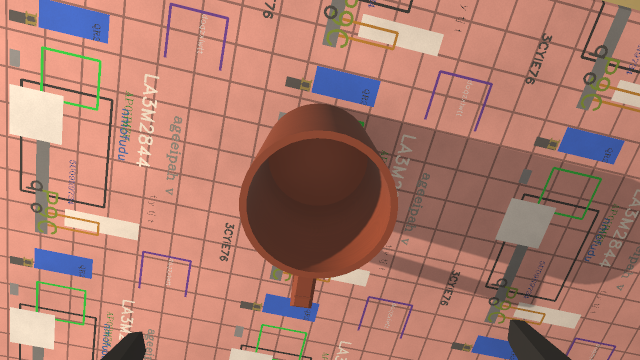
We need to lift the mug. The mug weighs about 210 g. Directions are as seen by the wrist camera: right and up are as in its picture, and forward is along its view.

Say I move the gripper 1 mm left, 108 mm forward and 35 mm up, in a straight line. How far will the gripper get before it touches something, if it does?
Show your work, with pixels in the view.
Path of the gripper's tip: (326, 335) to (321, 199)
Height above the table: 170 mm to 56 mm
Nothing is in the way.
Answer: All the way

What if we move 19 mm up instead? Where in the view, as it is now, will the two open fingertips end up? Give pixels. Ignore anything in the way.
(144, 277) and (508, 265)

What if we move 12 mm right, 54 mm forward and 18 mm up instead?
(226, 247) and (476, 239)

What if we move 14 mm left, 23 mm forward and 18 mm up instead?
(132, 265) and (438, 255)

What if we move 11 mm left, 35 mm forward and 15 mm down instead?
(154, 343) and (436, 334)

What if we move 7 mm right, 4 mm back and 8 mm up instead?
(164, 317) and (539, 305)

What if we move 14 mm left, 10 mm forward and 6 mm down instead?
(115, 345) and (450, 335)

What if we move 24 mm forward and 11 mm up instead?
(173, 284) and (477, 274)
